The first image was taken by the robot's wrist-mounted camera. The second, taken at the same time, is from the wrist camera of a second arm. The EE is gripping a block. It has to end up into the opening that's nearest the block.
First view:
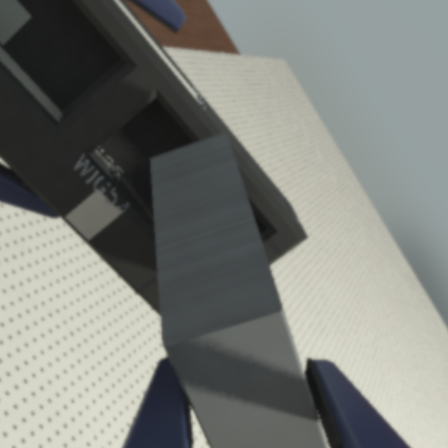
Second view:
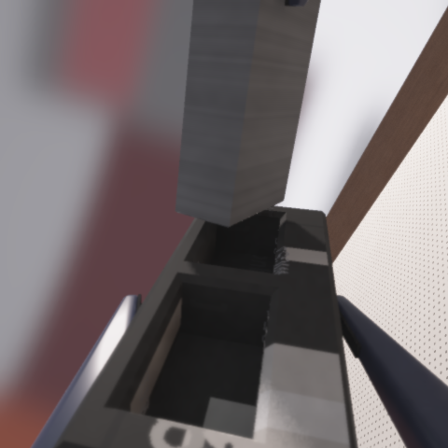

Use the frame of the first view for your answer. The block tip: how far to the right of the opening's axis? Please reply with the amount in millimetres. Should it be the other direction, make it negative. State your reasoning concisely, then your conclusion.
Tip at (214, 217), opening at (179, 196)
Gap along the axis ≈ 6.4 mm
Pushed straight in, it lands at (212, 208)
Its miss has a component of 29.7 px to the right
Scale that way ≈ 3.53 px/mm
Offset = 29.7 / 3.53 = 8.4 mm
Answer: 8.4

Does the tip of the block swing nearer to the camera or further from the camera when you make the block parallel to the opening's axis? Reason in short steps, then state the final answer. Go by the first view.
If it were straight, the block would be seen about 23° from end-on
It's seen about 28° from end-on
Its back end leans 28 - 23 = 5° further from the camera, so its tip points nearer to the camera
Answer: further

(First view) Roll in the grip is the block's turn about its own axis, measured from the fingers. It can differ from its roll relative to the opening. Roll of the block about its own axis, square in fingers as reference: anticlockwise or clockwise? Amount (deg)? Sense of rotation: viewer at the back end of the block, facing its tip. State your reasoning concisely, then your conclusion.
Across its tip, its midline runs from (180, 228) to (248, 206)
Square in the fingers, that would run from (178, 217) to (249, 218)
So it's rolled about 22° anticlockwise
Answer: anticlockwise, 22 degrees

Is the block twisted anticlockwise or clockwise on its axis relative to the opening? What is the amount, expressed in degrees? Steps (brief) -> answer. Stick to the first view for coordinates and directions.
Across its tip, its midline runs from (180, 228) to (248, 206)
Matched to the opening, that would run from (186, 238) to (242, 196)
So it's rolled about 21° clockwise
Answer: clockwise, 21 degrees

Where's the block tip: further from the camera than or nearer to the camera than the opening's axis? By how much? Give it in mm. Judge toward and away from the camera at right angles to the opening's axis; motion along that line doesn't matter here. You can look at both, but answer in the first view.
further, 5.4 mm

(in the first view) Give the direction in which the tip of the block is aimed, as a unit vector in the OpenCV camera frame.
[-0.05, -0.54, 0.84]

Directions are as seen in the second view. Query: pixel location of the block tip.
(233, 206)

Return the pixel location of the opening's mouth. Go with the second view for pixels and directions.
(241, 233)

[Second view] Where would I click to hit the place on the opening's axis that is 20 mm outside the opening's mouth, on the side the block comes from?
(247, 178)

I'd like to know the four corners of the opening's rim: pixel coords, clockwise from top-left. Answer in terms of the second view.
(218, 206), (281, 213), (274, 270), (191, 259)

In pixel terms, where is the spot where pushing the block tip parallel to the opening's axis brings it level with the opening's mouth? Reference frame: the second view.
(232, 222)

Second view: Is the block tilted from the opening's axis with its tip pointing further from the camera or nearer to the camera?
nearer

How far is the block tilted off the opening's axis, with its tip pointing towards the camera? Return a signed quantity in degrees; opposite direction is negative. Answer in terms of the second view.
4
